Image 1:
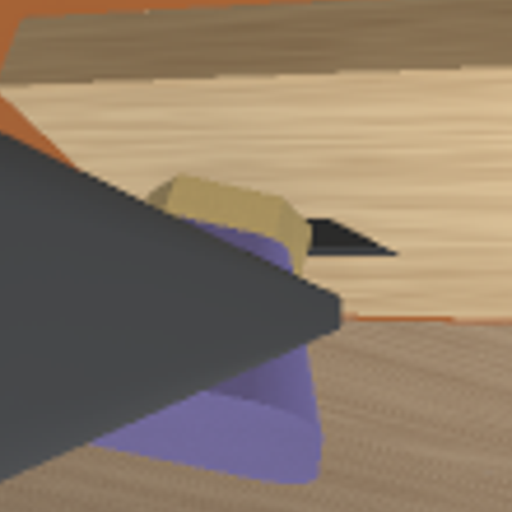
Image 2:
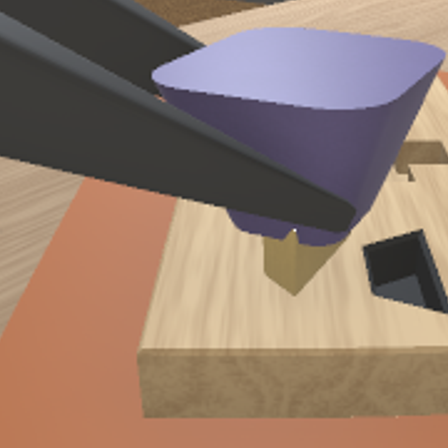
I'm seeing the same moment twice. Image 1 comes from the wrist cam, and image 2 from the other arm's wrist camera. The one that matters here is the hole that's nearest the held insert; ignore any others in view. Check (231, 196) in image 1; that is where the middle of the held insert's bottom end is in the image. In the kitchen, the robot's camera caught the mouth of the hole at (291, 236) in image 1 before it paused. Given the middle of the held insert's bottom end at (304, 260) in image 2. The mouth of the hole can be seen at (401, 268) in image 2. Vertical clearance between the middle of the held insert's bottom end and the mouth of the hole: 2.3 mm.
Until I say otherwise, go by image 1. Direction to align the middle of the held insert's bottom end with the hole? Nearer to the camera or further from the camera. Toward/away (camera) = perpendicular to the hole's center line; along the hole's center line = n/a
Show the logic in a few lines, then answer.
Image 1: leading end at (231, 196), hole at (291, 236)
Image 2: leading end at (304, 260), hole at (401, 268)
Let g be the gap along the axis, d the offset away from image 1's camera, and s the offset to the right in image 1
s ≈ -10.2 mm
In image 1 it looks -3.7 mm out along the axis: 0.91 g + 0.41 d + 0.01 s = -3.7
In image 2 it looks -16.8 mm across the axis (right is positive): 0.92 d + 0.39 s = -16.8
Solving: g = 2.3 mm, d = -13.9 mm
So: further
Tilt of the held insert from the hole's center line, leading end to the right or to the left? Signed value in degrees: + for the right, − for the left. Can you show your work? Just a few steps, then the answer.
Leading end at (231, 196)
30 mm back along its center line: (173, 388)
If it were straight, that would be at (176, 388)
The difference has a component of 3.5 px to the left
At about 7.51 px/mm, that's 3.5 / 7.51 = 0.5 mm
Its tail end leans asin(0.5 / 30) = 1° that way, so its leading end points to the right
So: 1
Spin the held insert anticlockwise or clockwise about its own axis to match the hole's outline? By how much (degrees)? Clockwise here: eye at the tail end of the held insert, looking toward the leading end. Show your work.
Across its leading end, its midline runs from (155, 179) to (307, 213)
Matched to the hole, that would run from (164, 195) to (301, 197)
So it's rolled about 26° clockwise
So: 26° anticlockwise
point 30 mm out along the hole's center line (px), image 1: (244, 417)
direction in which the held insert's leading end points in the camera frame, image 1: [0.17, -0.87, 0.47]
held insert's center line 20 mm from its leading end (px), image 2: (305, 151)
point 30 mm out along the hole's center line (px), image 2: (411, 104)
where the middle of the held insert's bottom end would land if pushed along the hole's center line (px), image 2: (304, 272)
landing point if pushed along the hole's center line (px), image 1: (235, 182)
